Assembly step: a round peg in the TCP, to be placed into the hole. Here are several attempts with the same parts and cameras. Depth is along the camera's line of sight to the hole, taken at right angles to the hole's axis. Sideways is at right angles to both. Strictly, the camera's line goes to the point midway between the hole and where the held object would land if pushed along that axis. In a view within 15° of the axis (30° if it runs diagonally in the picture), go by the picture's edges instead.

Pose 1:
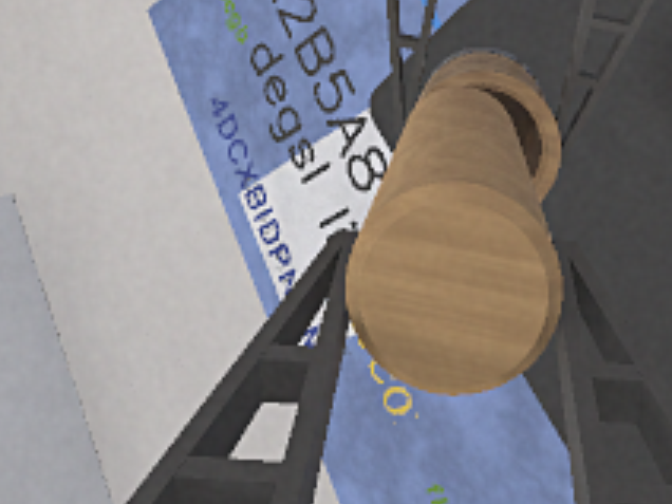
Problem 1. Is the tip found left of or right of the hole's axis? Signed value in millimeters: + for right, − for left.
-5.5
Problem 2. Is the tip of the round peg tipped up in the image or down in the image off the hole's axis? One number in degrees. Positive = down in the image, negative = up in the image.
+0.9
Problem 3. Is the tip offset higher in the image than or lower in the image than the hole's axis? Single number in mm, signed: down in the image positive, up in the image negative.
-2.7
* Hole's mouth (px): (481, 149)
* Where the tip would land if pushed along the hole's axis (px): (460, 138)

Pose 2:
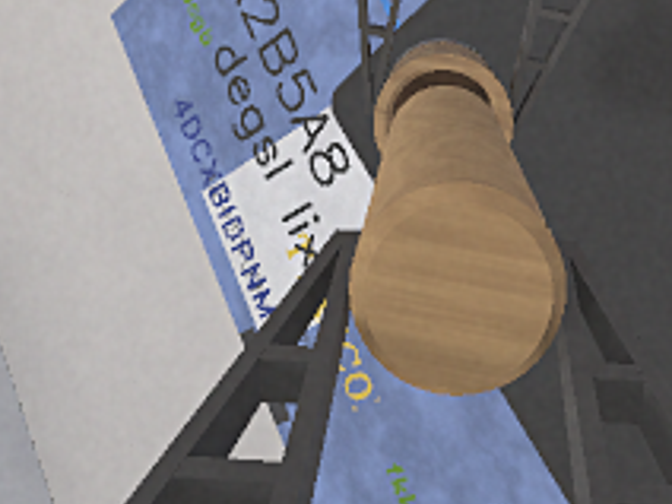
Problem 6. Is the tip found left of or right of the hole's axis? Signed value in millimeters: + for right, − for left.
+0.1
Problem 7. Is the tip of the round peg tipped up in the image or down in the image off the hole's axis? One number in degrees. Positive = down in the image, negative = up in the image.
-0.1
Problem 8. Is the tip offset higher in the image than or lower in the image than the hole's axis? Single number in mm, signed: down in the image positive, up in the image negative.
-0.9
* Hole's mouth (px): (443, 123)
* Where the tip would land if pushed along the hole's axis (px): (443, 120)

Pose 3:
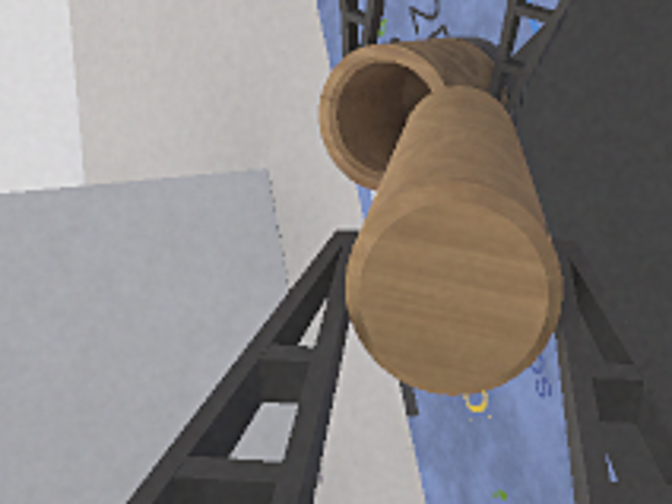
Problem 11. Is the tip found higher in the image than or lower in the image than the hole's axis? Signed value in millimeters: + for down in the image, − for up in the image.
+11.8
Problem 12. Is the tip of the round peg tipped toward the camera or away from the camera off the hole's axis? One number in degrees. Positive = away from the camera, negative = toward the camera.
+18.1
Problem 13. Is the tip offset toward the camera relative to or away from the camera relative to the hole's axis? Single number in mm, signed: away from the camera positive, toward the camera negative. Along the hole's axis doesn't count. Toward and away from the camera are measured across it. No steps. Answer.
-20.7
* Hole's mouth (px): (383, 118)
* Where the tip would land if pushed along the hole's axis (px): (467, 137)

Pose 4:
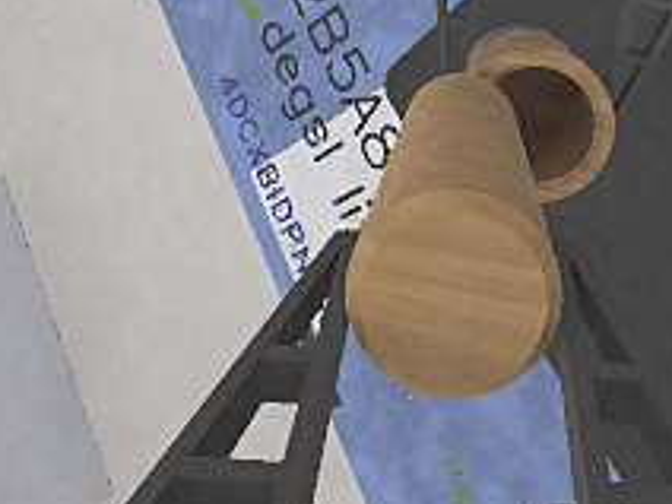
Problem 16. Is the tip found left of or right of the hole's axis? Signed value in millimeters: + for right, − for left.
-19.0
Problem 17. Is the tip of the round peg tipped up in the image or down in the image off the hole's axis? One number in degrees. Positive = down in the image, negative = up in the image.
0.0
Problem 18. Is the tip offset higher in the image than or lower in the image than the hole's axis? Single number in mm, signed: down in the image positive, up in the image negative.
-0.6
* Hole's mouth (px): (535, 126)
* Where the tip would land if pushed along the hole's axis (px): (460, 123)

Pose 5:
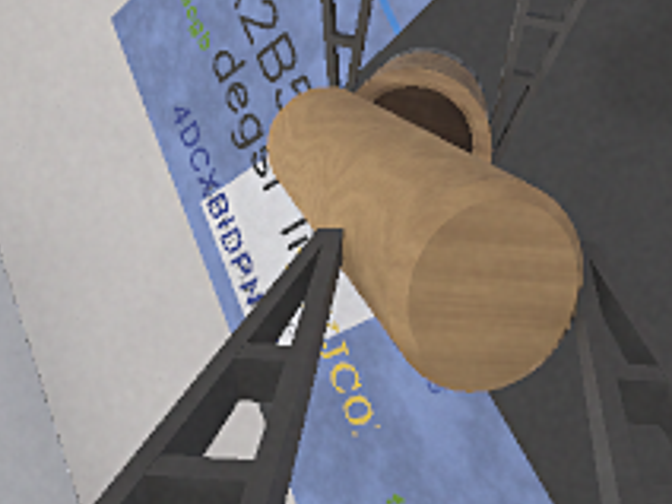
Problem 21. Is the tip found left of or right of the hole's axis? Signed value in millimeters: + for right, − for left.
-21.1
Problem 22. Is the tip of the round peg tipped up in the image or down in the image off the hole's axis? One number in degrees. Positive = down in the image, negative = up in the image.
-0.3
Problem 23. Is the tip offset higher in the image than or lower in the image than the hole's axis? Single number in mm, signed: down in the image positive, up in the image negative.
-2.3
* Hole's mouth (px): (412, 146)
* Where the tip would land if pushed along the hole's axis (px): (328, 136)

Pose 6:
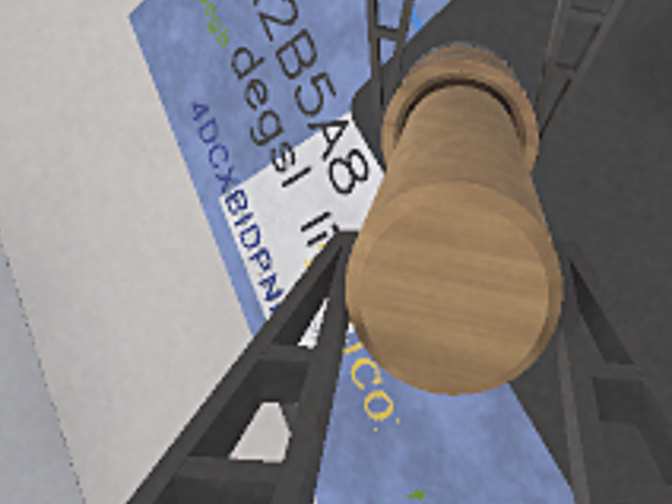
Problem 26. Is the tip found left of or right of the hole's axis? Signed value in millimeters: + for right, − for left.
0.0
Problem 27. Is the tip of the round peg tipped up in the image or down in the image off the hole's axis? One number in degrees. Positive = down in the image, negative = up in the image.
0.0
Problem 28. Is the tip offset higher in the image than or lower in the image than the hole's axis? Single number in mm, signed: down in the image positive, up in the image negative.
0.0
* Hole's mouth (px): (459, 138)
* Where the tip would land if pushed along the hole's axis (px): (459, 138)

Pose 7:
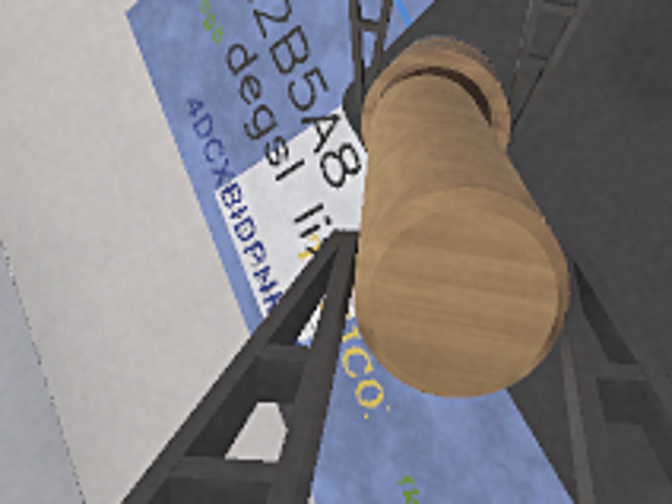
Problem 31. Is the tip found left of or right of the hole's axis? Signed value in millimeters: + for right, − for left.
-1.8
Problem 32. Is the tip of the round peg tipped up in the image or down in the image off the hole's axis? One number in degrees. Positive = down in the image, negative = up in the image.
-2.1
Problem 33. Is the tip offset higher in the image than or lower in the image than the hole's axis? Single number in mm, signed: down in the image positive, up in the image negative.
-1.3
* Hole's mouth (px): (435, 124)
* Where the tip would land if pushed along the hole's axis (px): (428, 119)

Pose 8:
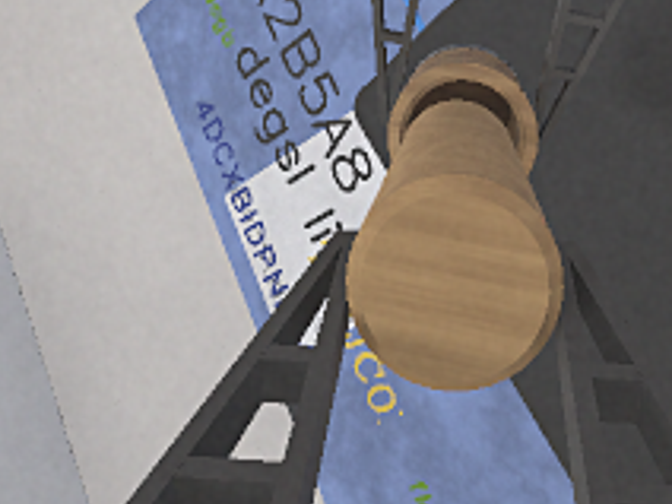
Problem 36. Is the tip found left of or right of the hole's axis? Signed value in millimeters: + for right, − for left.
-1.3
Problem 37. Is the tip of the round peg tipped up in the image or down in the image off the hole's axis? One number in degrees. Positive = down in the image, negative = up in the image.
+2.8
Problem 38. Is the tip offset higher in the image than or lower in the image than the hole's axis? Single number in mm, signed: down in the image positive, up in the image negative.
+2.1
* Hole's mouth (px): (462, 137)
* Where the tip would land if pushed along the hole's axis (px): (457, 145)
